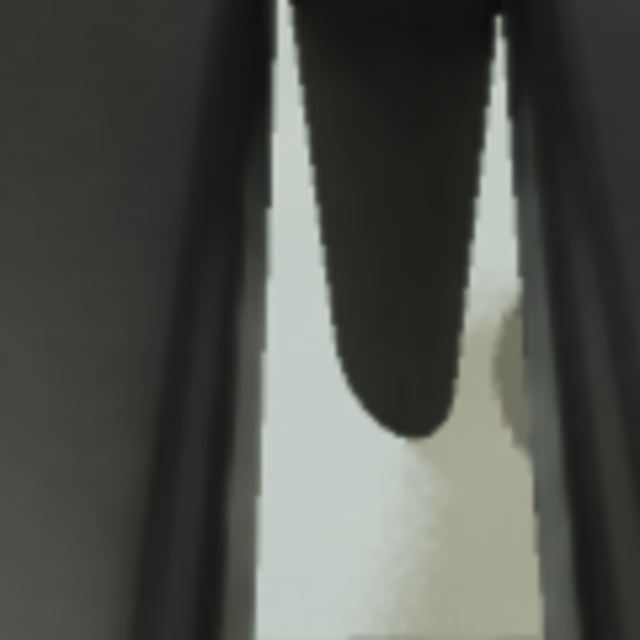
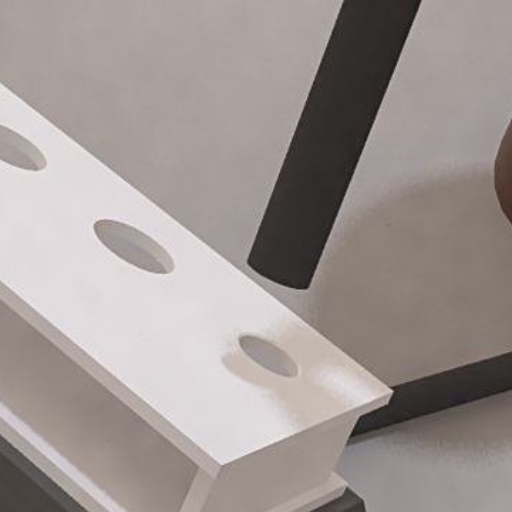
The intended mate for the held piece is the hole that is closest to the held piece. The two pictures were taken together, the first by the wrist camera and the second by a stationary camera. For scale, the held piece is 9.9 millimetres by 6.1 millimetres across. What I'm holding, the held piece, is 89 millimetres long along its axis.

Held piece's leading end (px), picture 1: [394, 352]
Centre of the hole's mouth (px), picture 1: [557, 372]
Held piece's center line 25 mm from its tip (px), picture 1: [392, 248]
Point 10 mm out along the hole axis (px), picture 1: [567, 349]
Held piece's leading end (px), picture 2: [278, 273]
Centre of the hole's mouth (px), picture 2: [269, 354]
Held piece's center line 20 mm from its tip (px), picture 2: [323, 155]
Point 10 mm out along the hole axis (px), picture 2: [292, 303]
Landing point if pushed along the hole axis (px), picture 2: [234, 373]
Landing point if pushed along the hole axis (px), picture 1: [395, 395]
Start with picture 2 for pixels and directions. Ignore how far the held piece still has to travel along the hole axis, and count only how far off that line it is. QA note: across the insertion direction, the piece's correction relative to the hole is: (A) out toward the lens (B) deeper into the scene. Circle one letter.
B
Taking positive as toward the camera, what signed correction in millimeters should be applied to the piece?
-9.5 mm
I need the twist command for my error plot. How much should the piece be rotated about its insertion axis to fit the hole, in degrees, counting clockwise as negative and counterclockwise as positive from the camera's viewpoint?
-21°
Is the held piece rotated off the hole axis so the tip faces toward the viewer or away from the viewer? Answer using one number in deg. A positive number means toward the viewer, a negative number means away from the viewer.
1
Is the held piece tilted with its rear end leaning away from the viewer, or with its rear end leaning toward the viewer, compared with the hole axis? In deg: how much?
Away, 1°
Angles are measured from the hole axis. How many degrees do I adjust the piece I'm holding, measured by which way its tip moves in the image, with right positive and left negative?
-2°
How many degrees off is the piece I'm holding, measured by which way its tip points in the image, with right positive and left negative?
2°
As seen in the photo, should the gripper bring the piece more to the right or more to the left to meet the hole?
It should bring it more to the right.
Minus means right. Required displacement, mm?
-3.8 mm
